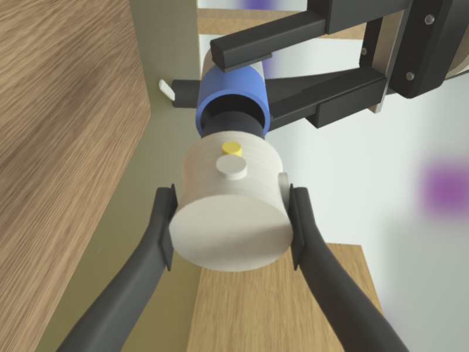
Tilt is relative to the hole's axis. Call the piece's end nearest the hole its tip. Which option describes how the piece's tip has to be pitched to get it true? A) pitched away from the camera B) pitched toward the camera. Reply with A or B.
B
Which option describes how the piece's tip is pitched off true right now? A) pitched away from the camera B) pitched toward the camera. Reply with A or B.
A
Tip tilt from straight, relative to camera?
3° away from the camera.
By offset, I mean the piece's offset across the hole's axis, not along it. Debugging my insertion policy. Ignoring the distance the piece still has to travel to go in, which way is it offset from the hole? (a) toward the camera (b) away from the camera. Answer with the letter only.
b
